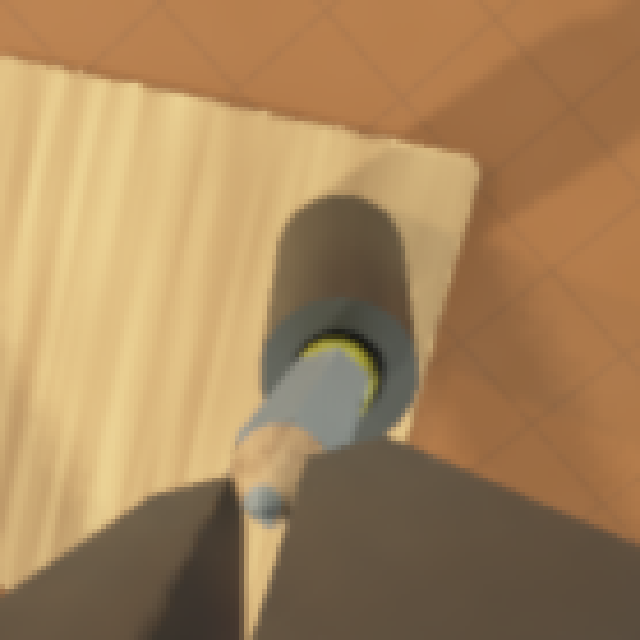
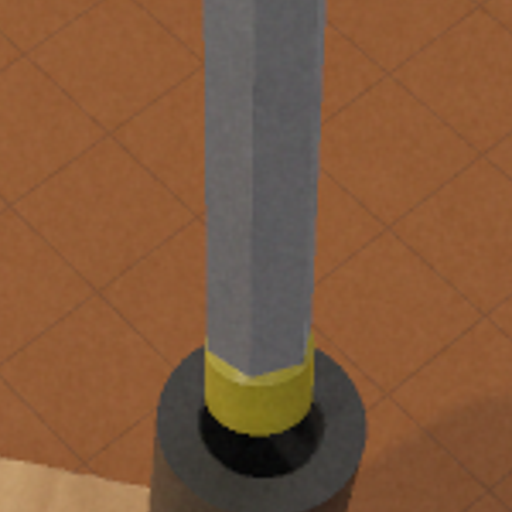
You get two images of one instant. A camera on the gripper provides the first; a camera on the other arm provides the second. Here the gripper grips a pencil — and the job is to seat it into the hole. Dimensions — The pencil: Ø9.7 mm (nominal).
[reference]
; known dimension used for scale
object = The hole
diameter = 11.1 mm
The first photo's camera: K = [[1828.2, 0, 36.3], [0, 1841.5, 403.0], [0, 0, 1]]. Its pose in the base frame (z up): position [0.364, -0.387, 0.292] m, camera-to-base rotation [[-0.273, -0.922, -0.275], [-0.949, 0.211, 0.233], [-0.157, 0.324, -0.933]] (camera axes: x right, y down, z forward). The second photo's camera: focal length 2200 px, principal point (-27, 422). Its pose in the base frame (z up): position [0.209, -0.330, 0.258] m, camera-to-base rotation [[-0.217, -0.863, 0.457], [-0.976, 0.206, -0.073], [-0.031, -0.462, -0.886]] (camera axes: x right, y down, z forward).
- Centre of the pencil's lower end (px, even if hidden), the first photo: (334, 379)
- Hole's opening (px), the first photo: (338, 374)
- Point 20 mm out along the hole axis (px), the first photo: (338, 430)
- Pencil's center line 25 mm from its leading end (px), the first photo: (319, 405)
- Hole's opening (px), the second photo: (261, 422)
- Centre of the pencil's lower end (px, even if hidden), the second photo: (258, 400)
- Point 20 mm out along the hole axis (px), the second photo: (281, 312)
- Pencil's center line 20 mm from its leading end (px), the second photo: (261, 248)
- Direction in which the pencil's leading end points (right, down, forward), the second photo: [0.09, 0.63, 0.77]
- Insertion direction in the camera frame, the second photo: [0.03, 0.46, 0.89]
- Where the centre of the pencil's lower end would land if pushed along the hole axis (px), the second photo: (255, 417)
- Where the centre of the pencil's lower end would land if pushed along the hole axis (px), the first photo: (334, 370)
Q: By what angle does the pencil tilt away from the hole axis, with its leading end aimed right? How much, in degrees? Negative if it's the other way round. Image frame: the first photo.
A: 4
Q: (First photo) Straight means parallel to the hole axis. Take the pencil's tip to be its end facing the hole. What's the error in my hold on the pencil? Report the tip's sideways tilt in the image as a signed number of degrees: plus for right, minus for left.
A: 4°
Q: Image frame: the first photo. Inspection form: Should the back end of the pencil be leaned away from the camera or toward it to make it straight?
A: The back end should be leaned 12° away from the camera.
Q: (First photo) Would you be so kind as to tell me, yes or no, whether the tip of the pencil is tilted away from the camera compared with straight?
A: Yes
